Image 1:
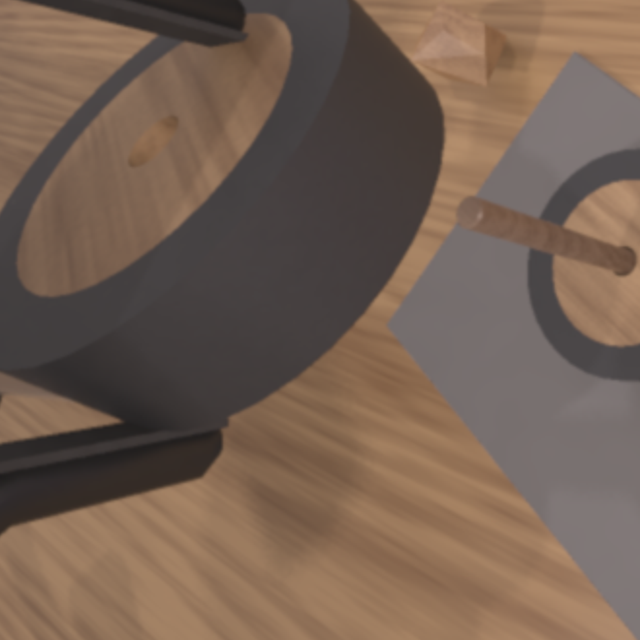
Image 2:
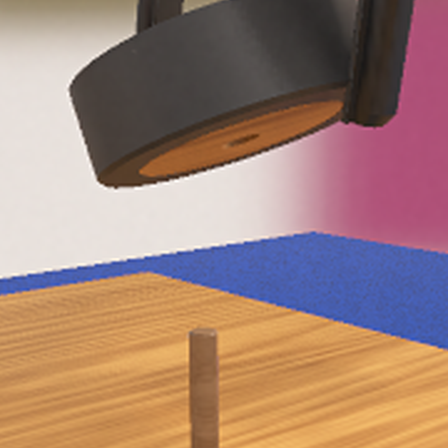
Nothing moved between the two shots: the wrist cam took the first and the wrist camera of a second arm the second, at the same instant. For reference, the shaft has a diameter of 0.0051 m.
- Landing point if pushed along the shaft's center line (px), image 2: (241, 338)
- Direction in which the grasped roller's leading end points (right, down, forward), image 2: [0.30, 0.95, -0.04]
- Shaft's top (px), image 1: (467, 211)

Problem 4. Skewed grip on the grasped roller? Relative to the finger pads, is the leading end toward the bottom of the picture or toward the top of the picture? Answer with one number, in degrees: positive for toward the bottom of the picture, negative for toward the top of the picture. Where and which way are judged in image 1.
30
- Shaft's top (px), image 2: (203, 330)

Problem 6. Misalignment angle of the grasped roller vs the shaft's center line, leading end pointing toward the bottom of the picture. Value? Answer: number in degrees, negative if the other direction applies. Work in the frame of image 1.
21

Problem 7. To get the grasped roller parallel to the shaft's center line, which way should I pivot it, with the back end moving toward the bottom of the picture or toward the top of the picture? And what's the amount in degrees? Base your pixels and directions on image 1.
Down, 21°

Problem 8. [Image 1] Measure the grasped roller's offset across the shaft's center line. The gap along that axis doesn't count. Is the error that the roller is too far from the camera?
No

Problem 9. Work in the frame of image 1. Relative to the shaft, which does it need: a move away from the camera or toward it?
away

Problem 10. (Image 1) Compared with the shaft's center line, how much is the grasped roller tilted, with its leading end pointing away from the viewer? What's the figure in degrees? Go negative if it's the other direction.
-6

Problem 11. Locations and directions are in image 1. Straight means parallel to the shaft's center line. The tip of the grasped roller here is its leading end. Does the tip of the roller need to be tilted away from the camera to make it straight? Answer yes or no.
yes
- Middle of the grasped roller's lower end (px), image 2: (241, 141)
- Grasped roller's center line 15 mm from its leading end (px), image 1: (156, 143)
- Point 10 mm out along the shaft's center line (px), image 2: (202, 273)
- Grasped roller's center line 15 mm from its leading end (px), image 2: (212, 51)
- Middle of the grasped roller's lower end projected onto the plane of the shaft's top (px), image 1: (461, 267)
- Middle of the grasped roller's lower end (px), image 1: (271, 225)
